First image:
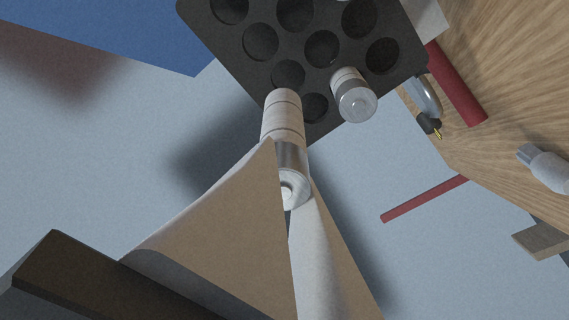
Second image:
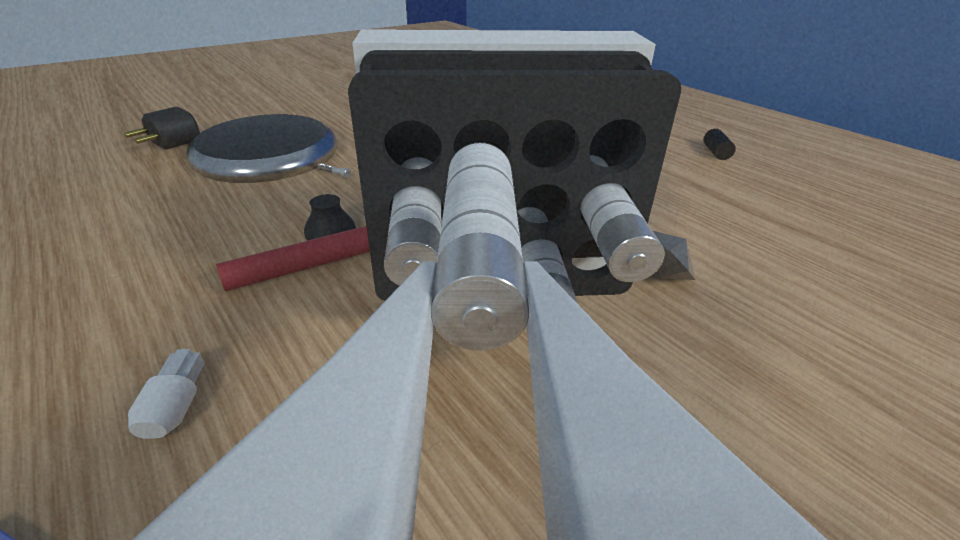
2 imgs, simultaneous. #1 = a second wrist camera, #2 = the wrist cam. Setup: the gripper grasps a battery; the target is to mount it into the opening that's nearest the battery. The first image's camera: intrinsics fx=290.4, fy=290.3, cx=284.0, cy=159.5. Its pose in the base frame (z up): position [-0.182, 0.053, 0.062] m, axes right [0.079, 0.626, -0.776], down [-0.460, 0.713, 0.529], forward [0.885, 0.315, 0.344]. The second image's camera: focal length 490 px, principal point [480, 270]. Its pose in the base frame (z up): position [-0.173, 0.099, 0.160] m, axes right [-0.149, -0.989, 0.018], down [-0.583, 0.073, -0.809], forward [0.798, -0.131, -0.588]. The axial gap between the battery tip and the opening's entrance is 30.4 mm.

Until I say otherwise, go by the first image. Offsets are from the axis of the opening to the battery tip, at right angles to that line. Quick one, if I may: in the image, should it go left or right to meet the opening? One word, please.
right
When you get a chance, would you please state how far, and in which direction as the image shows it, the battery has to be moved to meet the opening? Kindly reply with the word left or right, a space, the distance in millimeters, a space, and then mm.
right 1.5 mm
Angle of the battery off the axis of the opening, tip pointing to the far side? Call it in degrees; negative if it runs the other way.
-4
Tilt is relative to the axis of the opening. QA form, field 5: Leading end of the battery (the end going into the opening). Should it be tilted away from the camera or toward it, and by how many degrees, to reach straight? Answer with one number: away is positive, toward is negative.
4°
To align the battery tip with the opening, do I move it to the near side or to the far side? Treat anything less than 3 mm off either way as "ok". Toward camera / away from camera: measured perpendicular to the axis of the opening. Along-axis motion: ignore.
Near side
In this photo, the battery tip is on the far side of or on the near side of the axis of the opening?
Far side
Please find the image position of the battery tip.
[283, 105]
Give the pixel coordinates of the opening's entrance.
[288, 77]
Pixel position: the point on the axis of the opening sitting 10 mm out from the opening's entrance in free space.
[287, 82]
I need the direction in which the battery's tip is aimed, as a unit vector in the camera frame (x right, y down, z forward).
[0.00, -0.57, 0.82]
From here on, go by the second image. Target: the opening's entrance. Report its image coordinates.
[482, 148]
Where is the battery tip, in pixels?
[480, 172]
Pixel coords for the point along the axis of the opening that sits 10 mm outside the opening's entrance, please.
[484, 160]
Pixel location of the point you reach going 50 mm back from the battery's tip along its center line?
[480, 270]
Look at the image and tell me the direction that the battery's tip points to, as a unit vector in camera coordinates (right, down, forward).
[0.00, -0.57, 0.82]
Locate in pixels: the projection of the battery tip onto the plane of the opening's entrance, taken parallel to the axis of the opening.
[473, 135]
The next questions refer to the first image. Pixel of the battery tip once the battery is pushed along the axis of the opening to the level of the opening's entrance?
[284, 86]
